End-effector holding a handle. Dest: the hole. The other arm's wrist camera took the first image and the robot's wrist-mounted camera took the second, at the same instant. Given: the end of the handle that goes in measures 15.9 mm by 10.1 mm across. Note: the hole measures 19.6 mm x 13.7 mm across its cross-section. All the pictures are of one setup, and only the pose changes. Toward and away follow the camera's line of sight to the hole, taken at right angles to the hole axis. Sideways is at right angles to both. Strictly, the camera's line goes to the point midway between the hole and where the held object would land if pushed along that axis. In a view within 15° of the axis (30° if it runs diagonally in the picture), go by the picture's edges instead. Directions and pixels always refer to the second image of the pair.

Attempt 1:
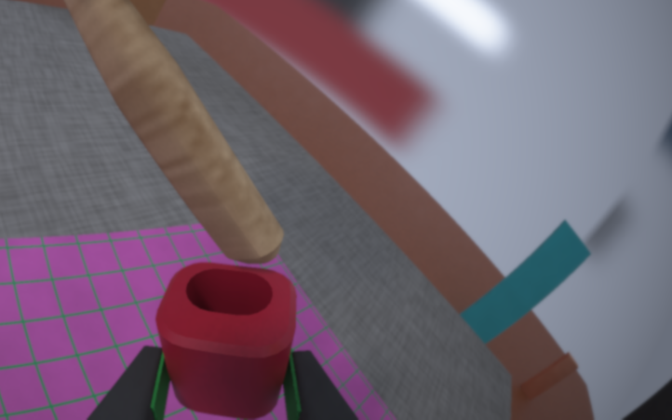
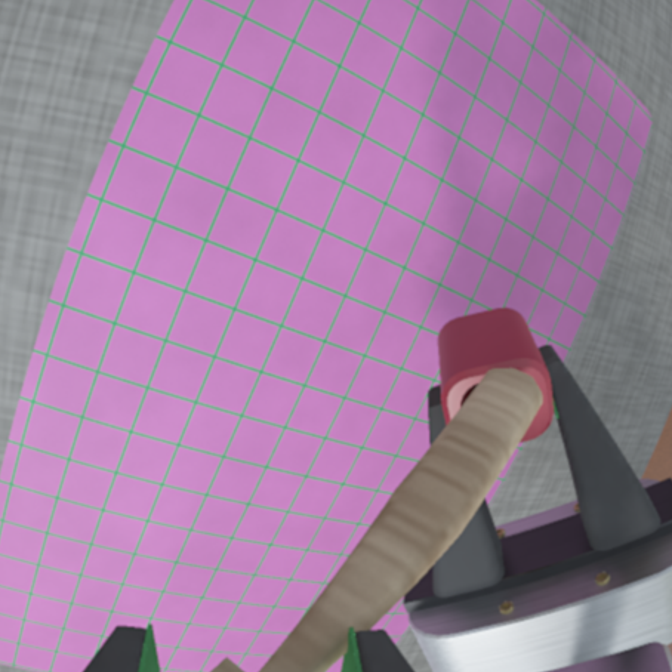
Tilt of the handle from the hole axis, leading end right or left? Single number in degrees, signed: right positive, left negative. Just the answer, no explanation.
32
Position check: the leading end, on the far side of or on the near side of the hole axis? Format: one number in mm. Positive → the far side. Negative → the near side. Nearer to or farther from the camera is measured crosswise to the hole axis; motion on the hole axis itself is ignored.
-7
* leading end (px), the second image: (518, 381)
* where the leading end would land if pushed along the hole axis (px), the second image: (515, 370)
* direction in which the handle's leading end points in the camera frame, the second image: [0.67, -0.46, 0.58]

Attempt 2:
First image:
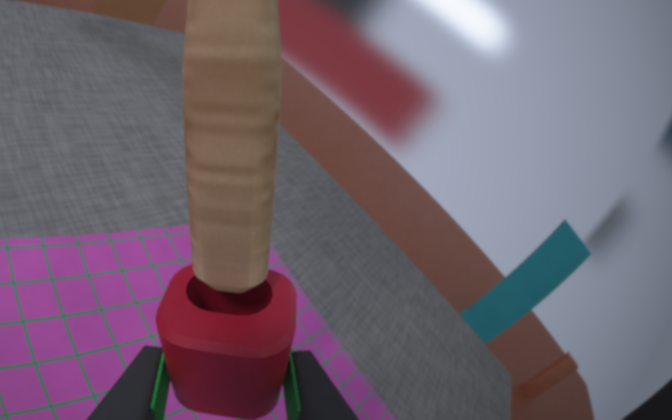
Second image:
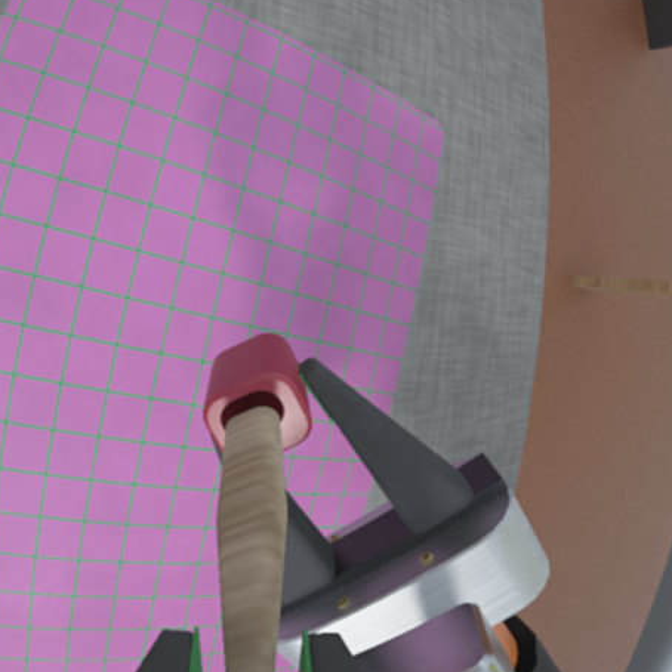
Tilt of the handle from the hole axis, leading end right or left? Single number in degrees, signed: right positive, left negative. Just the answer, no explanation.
0
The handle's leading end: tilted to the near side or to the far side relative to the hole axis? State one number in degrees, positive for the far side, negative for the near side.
0
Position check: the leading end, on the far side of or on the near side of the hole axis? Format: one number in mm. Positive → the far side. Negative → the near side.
0
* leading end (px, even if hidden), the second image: (252, 419)
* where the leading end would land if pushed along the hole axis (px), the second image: (253, 415)
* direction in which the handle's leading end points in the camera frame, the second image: [-0.02, -0.28, 0.96]
